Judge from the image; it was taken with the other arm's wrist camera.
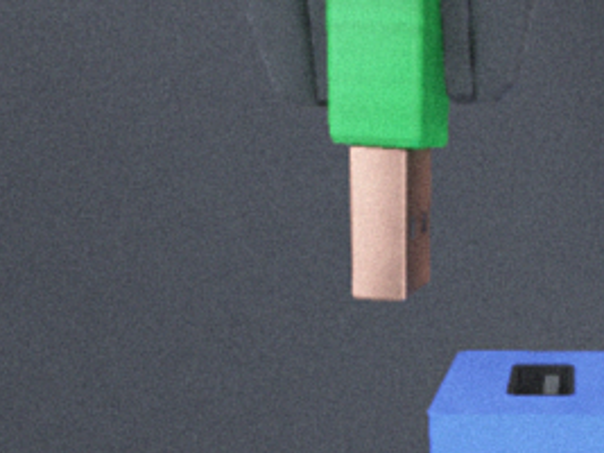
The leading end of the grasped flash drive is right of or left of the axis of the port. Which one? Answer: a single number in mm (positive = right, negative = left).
-13.6
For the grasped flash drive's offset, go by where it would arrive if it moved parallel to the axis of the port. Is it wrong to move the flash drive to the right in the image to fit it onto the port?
No
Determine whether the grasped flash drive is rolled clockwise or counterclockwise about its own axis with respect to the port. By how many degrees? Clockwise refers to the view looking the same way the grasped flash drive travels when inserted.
2° clockwise
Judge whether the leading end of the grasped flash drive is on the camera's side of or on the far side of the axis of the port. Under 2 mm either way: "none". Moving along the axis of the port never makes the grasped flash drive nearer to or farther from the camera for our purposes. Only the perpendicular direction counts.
camera's side
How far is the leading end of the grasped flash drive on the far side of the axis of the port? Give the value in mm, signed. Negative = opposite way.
-3.7
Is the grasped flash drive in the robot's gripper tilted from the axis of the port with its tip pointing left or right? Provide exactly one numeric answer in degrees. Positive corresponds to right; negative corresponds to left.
-3
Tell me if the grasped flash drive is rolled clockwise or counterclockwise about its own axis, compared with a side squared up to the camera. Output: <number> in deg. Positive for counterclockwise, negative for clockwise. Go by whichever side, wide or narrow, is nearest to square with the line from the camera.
-12
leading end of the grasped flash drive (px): (393, 290)
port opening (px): (542, 379)
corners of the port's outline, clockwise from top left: (519, 365), (567, 365), (567, 394), (513, 394)
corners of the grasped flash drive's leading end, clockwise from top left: (351, 298), (383, 279), (429, 282), (405, 302)
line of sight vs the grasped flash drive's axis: 81°
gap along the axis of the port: 9.1 mm
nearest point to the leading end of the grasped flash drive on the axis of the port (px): (542, 283)
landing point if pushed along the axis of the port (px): (399, 390)
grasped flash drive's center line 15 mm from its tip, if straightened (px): (382, 105)
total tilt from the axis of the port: 3°
